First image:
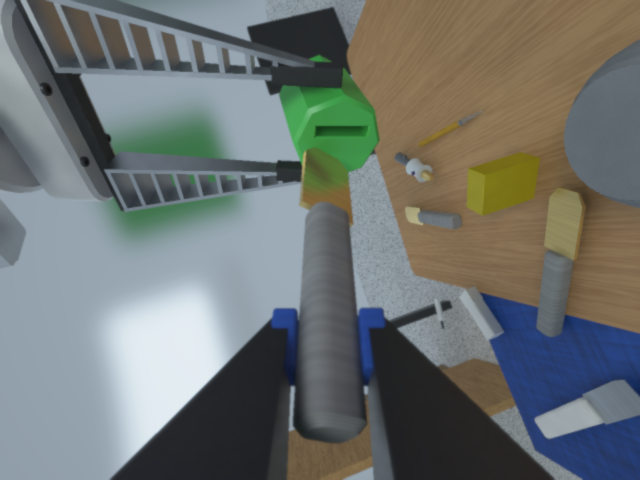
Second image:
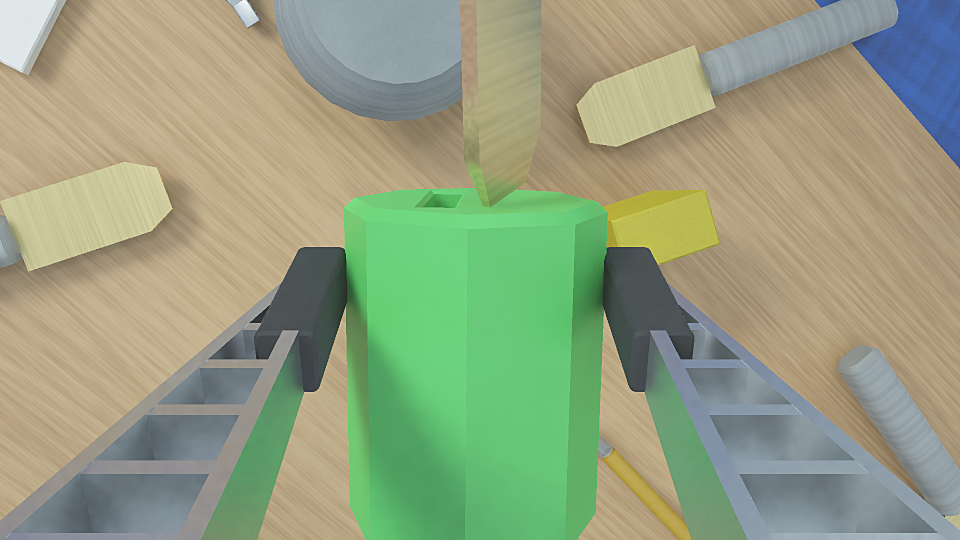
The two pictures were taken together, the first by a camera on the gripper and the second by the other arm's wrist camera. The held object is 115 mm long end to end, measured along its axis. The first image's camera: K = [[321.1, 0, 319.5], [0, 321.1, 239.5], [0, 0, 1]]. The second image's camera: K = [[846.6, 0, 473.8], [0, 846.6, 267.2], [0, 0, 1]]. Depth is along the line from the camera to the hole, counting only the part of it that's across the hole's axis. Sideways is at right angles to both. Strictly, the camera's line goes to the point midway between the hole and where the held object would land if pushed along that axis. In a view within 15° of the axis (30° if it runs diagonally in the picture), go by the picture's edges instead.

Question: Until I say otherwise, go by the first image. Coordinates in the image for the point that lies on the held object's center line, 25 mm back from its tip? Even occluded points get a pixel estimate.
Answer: [326, 184]
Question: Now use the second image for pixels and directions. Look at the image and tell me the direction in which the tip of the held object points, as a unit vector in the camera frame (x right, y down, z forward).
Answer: [0.02, 0.92, 0.40]
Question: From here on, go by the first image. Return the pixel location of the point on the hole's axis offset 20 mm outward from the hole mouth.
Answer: [354, 155]
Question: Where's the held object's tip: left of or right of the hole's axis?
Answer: left
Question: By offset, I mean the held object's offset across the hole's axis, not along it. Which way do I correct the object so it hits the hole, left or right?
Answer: right
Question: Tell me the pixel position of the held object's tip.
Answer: [326, 154]
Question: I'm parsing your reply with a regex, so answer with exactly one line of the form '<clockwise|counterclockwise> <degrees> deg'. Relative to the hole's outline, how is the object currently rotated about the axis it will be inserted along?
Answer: clockwise 24.2 deg
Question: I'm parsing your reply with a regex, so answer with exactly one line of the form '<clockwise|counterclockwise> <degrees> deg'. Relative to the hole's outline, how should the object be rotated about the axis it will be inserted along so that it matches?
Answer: counterclockwise 24.2 deg
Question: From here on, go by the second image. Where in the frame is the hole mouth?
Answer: [442, 198]
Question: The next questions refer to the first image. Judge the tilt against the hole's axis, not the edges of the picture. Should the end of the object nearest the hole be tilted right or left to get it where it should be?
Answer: left
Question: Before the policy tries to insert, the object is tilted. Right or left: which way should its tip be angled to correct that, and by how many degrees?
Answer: Left, 10.2 degrees
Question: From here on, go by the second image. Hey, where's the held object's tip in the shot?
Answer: [505, 193]
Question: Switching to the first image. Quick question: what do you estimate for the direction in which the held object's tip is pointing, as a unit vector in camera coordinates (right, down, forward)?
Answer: [0.01, -0.69, 0.72]
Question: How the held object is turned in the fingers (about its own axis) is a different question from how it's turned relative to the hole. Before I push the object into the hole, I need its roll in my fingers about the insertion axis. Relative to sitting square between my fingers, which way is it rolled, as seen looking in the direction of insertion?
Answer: Clockwise
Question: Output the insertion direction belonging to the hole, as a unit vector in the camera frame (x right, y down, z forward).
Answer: [-0.20, -0.71, 0.67]
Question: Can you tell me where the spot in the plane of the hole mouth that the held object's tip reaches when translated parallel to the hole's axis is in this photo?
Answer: [325, 152]
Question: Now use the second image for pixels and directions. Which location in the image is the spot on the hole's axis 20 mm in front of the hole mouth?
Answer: [443, 70]
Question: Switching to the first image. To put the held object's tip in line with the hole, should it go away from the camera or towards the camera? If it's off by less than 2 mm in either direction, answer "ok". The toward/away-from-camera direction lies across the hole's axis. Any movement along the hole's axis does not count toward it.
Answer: towards
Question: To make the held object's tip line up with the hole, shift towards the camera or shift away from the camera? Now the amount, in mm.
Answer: 5.5 mm towards
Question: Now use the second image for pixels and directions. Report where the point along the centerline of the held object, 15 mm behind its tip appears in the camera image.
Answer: [504, 95]
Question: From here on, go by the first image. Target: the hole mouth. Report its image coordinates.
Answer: [342, 132]
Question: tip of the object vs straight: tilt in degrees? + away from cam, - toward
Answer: +7.3°
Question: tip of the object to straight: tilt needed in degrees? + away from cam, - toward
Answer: -7.3°
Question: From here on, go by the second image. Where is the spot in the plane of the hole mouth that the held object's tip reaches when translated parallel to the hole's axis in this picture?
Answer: [505, 203]
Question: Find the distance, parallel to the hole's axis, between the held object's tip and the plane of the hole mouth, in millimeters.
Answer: 1.5 mm
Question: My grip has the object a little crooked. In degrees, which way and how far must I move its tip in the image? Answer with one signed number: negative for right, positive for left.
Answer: 1.8°
